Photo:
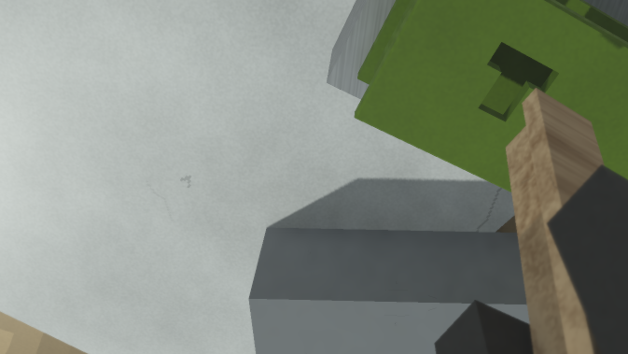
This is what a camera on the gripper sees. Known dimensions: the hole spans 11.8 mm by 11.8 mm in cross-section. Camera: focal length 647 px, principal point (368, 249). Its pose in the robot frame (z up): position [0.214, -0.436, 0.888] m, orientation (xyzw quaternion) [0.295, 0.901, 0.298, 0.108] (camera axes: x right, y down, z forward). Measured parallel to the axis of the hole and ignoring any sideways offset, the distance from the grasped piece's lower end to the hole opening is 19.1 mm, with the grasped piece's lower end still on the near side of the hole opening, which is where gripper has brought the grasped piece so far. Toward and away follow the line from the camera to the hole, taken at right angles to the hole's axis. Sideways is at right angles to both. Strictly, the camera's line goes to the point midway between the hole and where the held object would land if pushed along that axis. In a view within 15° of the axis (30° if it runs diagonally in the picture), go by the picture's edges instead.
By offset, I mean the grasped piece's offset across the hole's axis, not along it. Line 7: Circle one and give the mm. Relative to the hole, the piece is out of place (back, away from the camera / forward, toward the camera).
Forward, toward the camera, 1 mm

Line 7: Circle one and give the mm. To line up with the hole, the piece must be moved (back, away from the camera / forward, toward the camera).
Back, away from the camera, 1 mm

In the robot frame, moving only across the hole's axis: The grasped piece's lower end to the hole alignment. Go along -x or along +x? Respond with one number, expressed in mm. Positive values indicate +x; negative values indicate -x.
2

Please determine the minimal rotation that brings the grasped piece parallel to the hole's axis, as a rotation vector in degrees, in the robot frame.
[5, -7, 0]

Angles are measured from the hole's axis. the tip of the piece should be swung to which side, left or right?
left

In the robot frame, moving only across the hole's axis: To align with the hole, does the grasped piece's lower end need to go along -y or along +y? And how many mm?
1 mm +y

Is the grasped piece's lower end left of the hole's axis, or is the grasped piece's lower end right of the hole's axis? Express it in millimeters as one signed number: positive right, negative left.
2

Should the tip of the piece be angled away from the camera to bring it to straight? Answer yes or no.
yes

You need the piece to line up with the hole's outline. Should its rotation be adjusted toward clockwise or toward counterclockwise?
It should be adjusted toward counterclockwise.

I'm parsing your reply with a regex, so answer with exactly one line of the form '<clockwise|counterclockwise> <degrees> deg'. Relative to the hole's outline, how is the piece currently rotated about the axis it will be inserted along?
clockwise 4 deg

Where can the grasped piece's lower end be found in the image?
(539, 129)

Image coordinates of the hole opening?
(510, 87)

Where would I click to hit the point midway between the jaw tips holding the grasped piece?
(556, 281)

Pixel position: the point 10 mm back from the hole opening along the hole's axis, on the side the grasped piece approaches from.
(520, 112)

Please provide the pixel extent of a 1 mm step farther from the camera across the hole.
5.3

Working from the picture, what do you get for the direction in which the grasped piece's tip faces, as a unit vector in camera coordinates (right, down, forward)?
[0.07, -0.71, 0.70]

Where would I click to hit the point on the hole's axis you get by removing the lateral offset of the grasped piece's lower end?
(530, 138)

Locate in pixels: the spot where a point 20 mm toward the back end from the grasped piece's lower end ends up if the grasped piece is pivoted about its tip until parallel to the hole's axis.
(570, 202)

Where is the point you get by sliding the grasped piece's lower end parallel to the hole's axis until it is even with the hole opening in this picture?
(518, 79)

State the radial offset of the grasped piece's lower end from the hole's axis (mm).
2

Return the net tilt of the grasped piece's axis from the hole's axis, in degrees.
9
